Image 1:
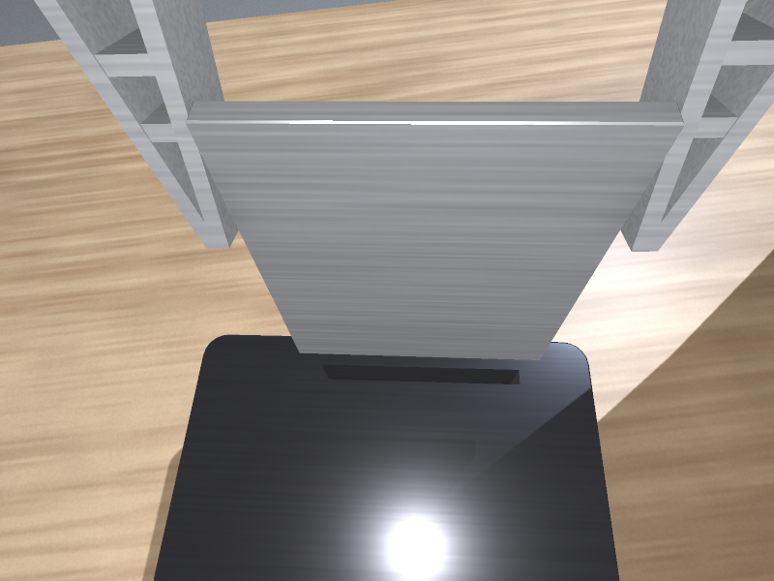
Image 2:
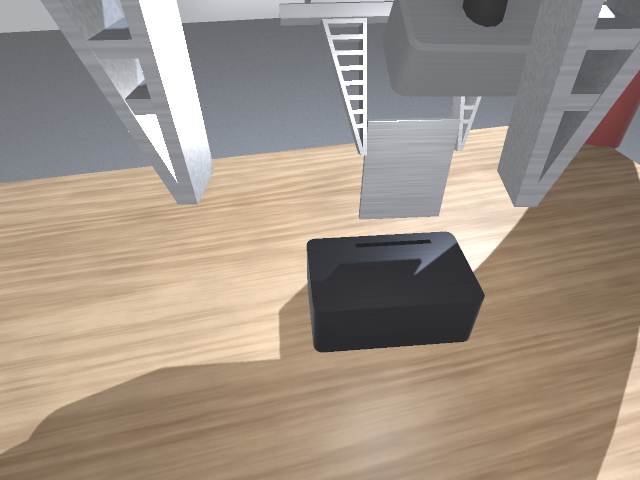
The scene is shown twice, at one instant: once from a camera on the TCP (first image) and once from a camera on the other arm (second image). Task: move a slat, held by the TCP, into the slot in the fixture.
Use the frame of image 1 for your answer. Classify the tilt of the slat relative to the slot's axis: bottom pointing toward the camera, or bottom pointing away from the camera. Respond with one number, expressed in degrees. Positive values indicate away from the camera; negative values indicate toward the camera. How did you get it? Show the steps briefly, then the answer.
If it were straight, the slat would be seen about 20° from end-on
It's seen about 23° from end-on
Its tail end leans 23 - 20 = 3° away from the camera, so its bottom points toward the camera
Answer: -3
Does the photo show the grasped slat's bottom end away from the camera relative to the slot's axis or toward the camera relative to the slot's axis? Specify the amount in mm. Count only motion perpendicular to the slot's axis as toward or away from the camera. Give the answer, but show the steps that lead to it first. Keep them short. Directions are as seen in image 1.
Image 1: bottom at (418, 349), slot at (418, 374)
Image 2: bottom at (398, 216), slot at (393, 243)
Let g be the gap along the axis, d the offset away from image 1's camera, and s the offset to the right in image 1
s ≈ -0.1 mm
In image 1 it looks 4.9 mm out along the axis: 0.3 g + 0.95 d = 4.9
In image 2 it looks 16.1 mm out along the axis: 0.77 g + 0.61 d + 0.21 s = 16.1
Solving: g = 22.5 mm, d = -1.9 mm
Answer: toward, 1.9 mm
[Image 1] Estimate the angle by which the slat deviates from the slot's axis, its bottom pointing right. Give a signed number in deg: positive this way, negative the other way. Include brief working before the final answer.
Bottom at (418, 349)
50 mm back along its center line: (425, 180)
If it were straight, that would be at (419, 193)
The difference has a component of 5.7 px right
At about 8.87 px/mm, that's 5.7 / 8.87 = 0.6 mm
Its tail end leans asin(0.6 / 50) = 1° that way, so its bottom points left
Answer: -1
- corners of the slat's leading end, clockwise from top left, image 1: (301, 339), (538, 345), (539, 360), (300, 353)
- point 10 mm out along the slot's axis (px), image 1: (418, 360)
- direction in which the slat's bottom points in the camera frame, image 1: [0.04, 0.49, 0.87]
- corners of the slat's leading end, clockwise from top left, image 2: (358, 216), (437, 213), (438, 216), (359, 219)
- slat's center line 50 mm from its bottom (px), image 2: (411, 137)
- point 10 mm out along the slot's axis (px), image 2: (395, 231)
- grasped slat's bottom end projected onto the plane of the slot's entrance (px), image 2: (394, 245)
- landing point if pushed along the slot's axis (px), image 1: (418, 382)
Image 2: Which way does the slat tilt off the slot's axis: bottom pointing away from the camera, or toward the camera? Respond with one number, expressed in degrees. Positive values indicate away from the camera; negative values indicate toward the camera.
-2
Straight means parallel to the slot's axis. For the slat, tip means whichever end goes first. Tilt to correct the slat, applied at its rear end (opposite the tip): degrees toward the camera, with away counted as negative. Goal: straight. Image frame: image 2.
2°
